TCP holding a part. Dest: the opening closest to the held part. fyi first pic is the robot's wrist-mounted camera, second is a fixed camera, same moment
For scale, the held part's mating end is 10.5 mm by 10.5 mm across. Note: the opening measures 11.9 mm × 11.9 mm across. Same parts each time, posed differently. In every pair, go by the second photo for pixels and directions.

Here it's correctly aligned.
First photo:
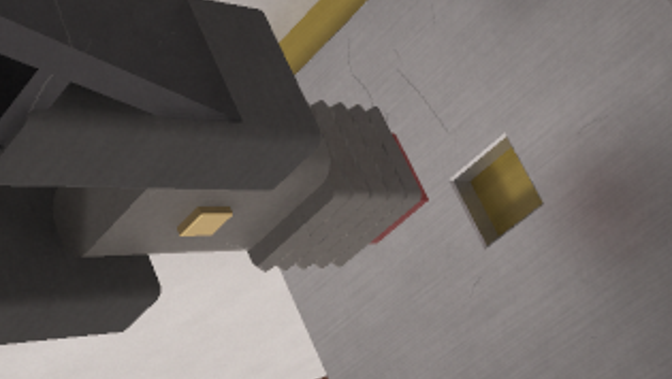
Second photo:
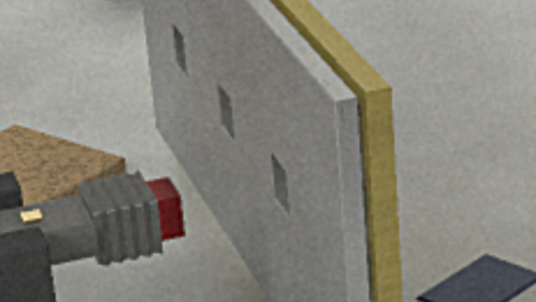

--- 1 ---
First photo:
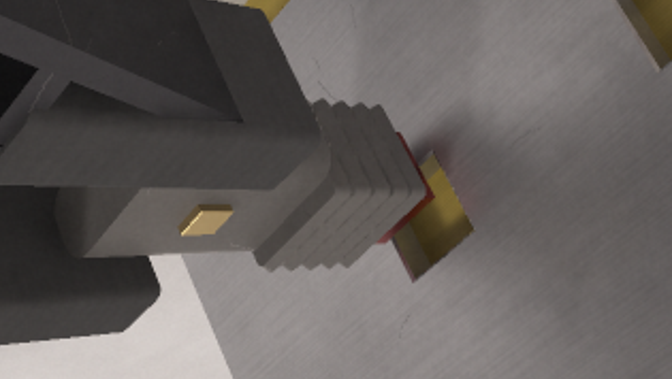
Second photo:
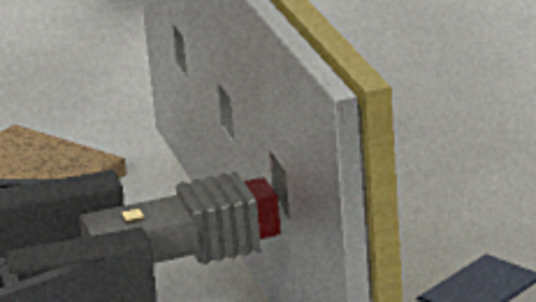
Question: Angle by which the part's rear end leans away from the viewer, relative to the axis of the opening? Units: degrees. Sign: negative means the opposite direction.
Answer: 0

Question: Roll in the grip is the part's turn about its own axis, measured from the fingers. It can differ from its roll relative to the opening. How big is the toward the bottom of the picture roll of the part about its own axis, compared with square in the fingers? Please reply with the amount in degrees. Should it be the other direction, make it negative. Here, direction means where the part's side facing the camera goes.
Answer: -2

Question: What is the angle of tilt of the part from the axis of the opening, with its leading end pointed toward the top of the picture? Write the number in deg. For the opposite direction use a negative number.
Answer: 0

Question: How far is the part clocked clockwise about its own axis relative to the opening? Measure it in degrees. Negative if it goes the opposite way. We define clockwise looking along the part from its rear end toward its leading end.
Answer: -1

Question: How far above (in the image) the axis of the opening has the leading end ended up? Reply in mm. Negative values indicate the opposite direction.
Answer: -4.4

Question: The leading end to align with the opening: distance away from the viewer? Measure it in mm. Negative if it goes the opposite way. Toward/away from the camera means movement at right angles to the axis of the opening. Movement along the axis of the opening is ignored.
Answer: -1.9

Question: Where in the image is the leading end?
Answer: [273, 205]

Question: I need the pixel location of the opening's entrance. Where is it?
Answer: [279, 184]

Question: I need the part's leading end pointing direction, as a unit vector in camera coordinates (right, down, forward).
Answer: [0.93, -0.20, 0.32]

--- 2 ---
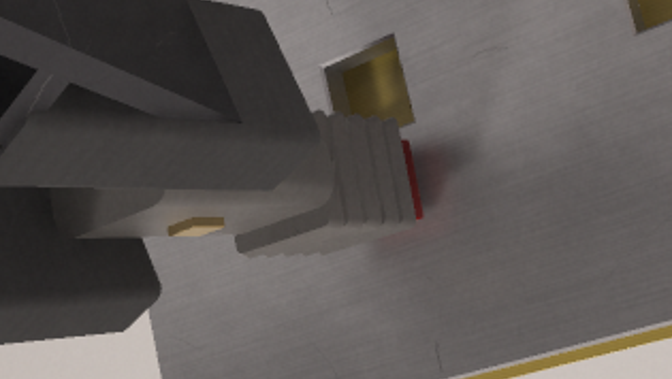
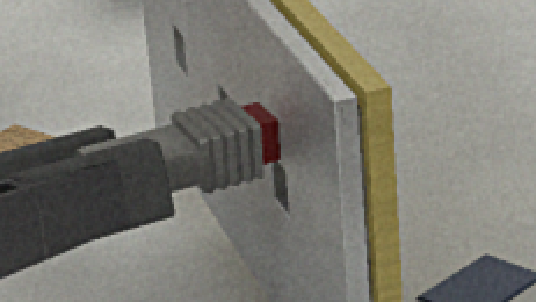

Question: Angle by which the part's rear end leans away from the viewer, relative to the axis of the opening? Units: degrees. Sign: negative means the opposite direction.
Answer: -8

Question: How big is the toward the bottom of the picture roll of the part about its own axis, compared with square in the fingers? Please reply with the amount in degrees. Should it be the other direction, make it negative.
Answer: 19

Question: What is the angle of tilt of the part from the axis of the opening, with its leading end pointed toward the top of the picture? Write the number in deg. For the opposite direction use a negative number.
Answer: 4

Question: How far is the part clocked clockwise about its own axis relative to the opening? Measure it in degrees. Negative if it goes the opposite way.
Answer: 3

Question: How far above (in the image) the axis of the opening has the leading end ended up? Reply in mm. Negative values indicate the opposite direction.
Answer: 12.6

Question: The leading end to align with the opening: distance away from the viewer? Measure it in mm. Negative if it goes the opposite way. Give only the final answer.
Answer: 5.7

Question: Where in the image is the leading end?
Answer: [270, 130]

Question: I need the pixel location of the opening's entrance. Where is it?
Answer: [279, 184]

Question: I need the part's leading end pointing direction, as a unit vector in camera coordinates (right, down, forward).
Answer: [0.86, -0.26, 0.44]
